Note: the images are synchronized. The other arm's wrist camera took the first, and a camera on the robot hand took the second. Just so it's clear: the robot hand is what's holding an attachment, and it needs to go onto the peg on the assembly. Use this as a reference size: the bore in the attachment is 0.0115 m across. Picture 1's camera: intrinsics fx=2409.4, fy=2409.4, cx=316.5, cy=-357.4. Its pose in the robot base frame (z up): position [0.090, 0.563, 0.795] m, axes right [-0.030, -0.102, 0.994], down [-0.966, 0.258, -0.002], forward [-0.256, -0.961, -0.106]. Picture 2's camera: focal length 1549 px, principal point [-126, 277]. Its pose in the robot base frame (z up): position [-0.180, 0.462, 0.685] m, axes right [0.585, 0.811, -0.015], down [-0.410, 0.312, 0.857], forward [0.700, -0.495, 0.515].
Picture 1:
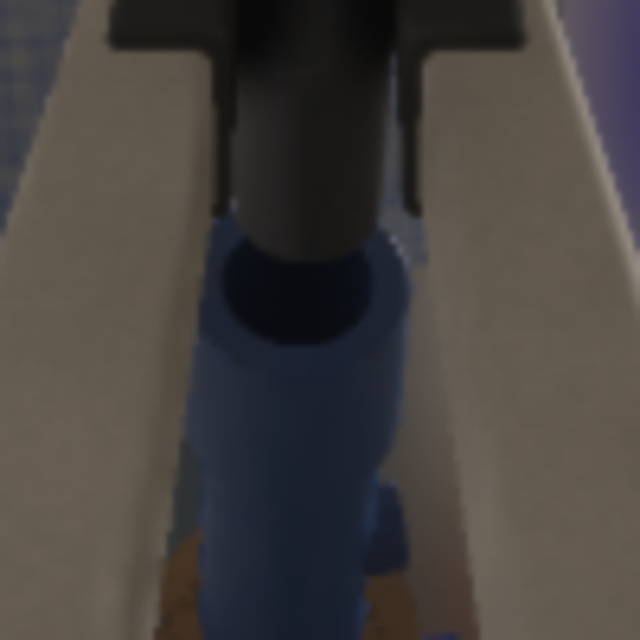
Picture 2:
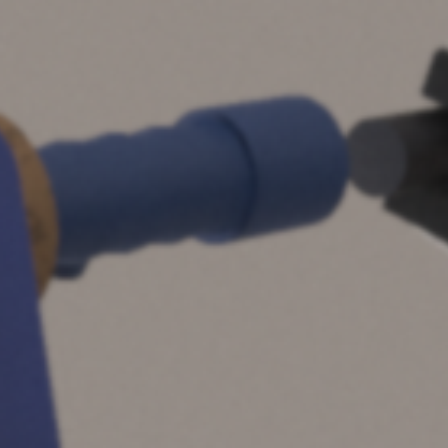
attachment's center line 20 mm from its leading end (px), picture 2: [182, 181]
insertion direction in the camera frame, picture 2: [0.85, -0.17, 0.50]
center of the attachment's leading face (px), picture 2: [299, 160]
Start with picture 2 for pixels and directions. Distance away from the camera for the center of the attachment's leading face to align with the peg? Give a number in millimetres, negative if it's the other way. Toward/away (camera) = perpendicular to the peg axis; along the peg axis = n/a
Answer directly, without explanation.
-1.4
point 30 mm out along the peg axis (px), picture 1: [294, 444]
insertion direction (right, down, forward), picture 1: [0.03, -0.78, -0.62]
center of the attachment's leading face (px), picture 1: [297, 281]
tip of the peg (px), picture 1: [307, 200]
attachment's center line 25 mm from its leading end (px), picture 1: [288, 472]
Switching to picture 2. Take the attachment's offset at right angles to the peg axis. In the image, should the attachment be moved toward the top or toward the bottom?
Bottom
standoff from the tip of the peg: 11.9 mm
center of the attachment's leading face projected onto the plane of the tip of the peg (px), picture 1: [302, 178]
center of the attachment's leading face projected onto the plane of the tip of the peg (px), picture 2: [363, 149]
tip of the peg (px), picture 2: [373, 158]
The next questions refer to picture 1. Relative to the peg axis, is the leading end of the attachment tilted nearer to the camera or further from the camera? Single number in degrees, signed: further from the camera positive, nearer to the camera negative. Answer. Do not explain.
0
